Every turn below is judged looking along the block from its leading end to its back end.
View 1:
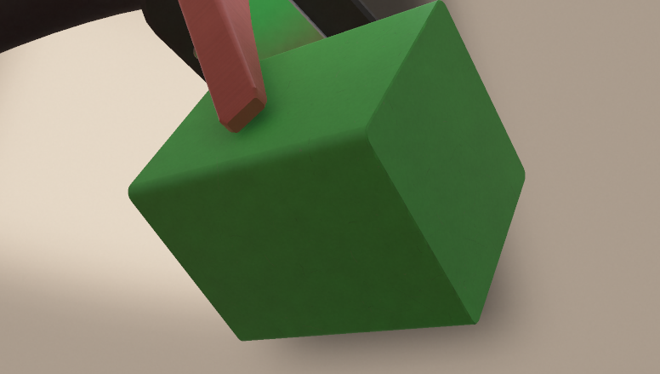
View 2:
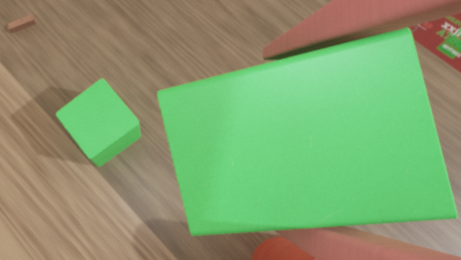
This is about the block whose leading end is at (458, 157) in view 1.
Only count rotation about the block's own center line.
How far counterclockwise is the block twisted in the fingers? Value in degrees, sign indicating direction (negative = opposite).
-6

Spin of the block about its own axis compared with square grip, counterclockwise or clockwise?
Clockwise
